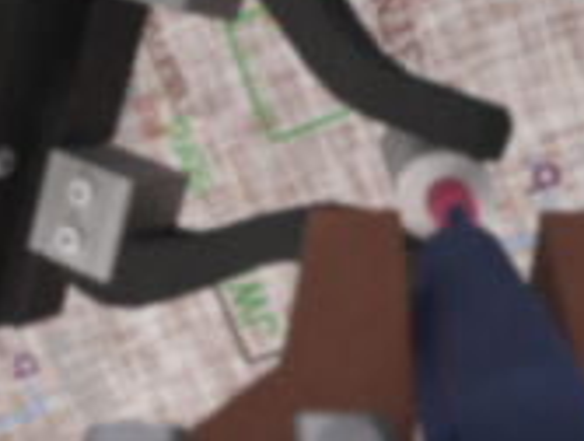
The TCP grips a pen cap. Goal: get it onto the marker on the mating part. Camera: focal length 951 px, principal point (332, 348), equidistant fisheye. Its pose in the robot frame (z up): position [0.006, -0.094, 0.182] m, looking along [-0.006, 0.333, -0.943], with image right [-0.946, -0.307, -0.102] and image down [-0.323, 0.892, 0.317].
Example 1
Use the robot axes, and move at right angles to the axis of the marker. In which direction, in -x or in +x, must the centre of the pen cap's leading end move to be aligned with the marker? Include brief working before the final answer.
Move right ≈ 1.8 mm, along [-0.95, -0.31, -0.09]
Move down in the image ≈ -1.1 mm, along [-0.31, 0.95, -0.03]
x: 1.8 × -0.95 + -1.1 × -0.31 = -1.4 mm
Answer: -x
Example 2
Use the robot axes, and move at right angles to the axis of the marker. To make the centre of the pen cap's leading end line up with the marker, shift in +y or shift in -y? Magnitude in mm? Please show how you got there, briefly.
Move right ≈ 1.8 mm, along [-0.95, -0.31, -0.09]
Move down in the image ≈ -1.1 mm, along [-0.31, 0.95, -0.03]
y: 1.8 × -0.31 + -1.1 × 0.95 = -1.6 mm
Answer: -y, 1.6 mm
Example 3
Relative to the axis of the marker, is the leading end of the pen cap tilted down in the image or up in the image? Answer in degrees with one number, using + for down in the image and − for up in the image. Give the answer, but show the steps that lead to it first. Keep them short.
Leading end at (461, 267)
30 mm back along its center line: (503, 367)
If it were straight, that would be at (503, 367)
The difference has a component of 0.0 px up in the image
At about 11.78 px/mm, that's 0.0 / 11.78 = 0.0 mm
Its rear end leans asin(0.0 / 30) = 0° that way
Answer: 0
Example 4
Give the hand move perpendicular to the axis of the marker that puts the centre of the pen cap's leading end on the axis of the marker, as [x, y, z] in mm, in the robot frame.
[-1.4, -1.6, -0.1]
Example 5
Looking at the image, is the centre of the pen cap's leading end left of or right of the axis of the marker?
left
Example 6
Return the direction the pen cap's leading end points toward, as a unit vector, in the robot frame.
[0.09, 0.00, -1.00]
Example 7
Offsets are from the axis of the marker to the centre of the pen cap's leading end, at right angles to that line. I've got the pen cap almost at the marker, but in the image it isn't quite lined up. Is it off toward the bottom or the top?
bottom
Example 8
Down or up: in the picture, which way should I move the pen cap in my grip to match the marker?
up
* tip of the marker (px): (461, 227)
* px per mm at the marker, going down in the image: 7.9
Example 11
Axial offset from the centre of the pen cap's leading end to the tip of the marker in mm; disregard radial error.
Unclear from nearly end-on: roughly 10 to 23 mm. A look from the side would help.
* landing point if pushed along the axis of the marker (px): (447, 235)
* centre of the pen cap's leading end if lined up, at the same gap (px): (477, 257)
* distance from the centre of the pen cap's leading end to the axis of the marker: 2.1 mm
